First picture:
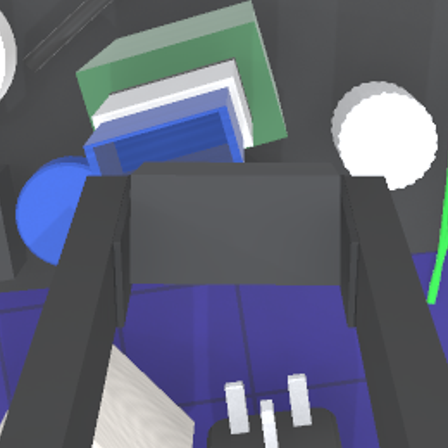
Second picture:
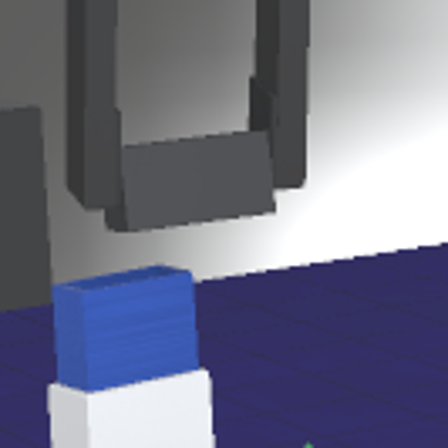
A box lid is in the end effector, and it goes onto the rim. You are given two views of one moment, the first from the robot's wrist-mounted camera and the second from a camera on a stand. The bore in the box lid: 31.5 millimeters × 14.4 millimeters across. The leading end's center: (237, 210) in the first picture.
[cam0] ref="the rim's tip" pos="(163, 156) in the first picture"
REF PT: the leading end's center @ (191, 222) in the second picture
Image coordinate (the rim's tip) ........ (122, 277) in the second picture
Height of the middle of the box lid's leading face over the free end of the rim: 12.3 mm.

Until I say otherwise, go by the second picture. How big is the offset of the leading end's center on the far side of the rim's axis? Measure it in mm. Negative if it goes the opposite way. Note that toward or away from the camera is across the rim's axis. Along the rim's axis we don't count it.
-2.6
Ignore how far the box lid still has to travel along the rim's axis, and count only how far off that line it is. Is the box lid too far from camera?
No
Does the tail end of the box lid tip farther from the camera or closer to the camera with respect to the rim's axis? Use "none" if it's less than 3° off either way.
farther
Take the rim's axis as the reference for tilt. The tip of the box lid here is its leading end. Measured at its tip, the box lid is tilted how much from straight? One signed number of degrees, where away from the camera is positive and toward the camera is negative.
-7°
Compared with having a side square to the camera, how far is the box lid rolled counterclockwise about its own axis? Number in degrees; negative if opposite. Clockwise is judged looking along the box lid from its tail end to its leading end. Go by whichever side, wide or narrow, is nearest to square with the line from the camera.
17
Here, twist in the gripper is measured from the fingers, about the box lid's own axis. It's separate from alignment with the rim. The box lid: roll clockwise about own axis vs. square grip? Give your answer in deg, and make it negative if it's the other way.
0
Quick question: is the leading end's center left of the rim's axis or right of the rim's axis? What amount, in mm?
right, 16.4 mm
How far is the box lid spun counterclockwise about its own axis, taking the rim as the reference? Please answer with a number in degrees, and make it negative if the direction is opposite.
-16
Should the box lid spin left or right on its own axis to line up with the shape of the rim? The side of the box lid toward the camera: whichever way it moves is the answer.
right
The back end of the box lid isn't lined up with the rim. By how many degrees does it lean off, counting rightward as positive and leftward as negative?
-3°
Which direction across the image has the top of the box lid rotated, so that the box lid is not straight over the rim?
Left
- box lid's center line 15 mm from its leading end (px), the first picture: (235, 225)
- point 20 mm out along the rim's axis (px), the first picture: (154, 183)
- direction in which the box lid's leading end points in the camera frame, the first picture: [0.02, 0.03, 1.00]
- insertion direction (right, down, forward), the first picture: [0.01, -0.10, 0.99]
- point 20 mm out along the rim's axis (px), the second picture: (117, 191)
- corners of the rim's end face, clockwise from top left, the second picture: (51, 284), (161, 264), (192, 271), (82, 292)
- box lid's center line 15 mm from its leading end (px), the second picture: (183, 156)
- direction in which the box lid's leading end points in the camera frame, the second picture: [0.12, 0.99, -0.06]
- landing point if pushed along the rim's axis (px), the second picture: (194, 275)
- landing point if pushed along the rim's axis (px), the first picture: (237, 192)
